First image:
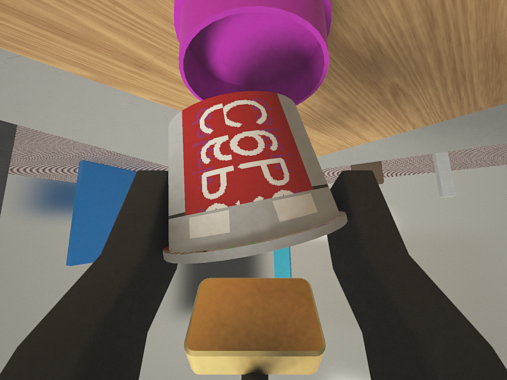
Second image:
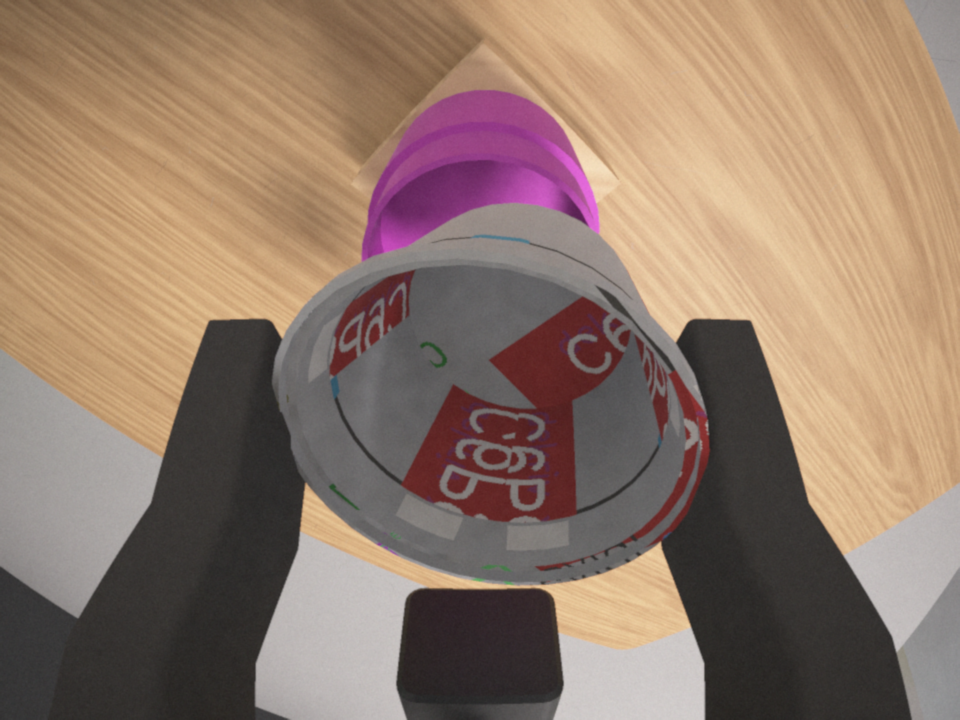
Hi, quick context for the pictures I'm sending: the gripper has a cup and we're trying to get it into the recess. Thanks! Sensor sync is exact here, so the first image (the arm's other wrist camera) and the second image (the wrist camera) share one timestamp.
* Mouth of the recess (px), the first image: [254, 79]
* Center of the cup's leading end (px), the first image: [234, 126]
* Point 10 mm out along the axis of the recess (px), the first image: [254, 106]
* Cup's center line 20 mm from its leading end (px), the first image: [246, 185]
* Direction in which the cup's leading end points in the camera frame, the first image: [-0.20, -0.98, 0.07]
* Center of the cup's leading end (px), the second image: [518, 317]
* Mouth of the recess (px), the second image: [481, 269]
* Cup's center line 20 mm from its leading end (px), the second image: [499, 385]
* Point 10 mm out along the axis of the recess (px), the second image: [480, 296]
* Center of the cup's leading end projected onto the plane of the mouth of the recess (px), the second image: [515, 267]
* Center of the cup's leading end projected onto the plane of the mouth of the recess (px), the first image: [234, 80]
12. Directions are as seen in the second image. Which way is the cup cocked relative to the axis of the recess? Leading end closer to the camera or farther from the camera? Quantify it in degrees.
5.9 deg farther
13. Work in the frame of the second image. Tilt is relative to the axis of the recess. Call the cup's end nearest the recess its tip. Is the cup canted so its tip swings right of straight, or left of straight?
Right
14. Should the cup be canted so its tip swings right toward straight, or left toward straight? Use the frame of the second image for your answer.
Left
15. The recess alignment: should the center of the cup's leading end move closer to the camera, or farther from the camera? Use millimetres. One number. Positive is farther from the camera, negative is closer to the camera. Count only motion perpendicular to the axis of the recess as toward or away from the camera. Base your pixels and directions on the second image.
0.3
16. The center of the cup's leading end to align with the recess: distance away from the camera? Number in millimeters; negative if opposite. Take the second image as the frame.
0.3
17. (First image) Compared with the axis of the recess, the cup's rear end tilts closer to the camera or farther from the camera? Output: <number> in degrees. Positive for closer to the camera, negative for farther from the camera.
-5.2
